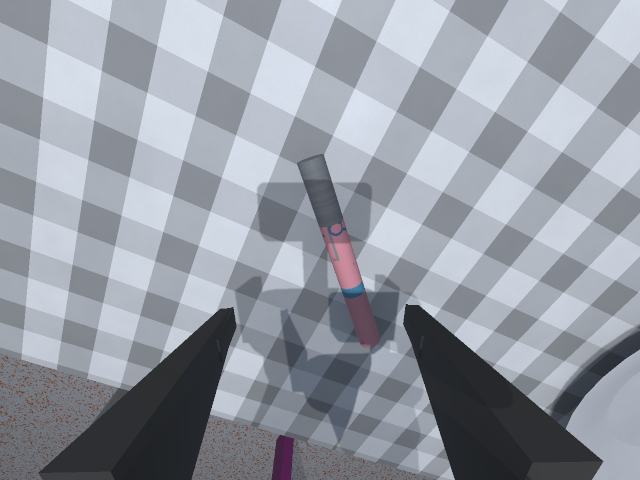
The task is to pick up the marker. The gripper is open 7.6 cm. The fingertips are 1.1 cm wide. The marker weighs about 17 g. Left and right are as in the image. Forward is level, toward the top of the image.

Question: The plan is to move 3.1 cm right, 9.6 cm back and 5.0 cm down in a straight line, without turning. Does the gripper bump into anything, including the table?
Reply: No
